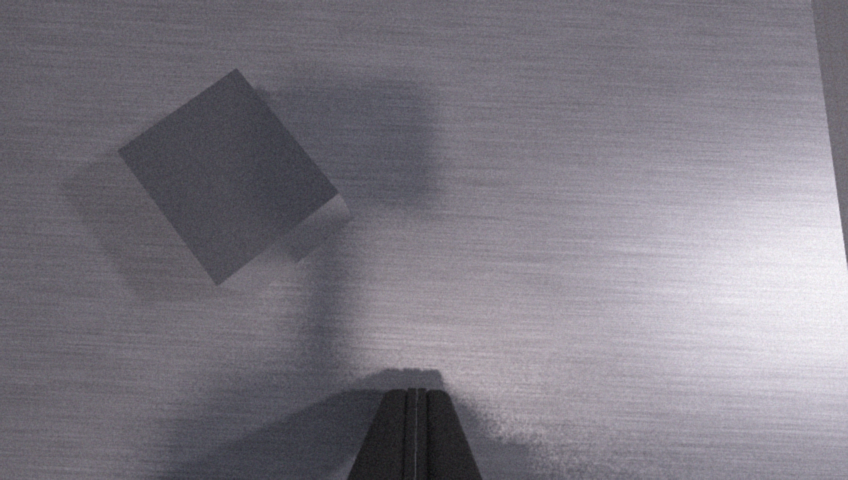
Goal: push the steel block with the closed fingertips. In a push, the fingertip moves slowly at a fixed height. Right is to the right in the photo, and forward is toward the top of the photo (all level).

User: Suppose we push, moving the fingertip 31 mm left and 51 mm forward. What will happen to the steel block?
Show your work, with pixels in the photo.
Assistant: The push goes from [416, 398] to [294, 186].
In the photo, it goes mostly up.
The center of mass is at [246, 188]. Projected to the push's height, it's at [251, 192].
The push's line passes right of the center of mass.
Pushing up, right of the center of mass, turns it counterclockwise.
Answer: It slides, and turns counterclockwise by about 15° (seen from above).

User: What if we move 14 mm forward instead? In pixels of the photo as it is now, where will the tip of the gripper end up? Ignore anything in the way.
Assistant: [417, 336]

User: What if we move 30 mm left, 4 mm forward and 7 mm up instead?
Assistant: [279, 383]
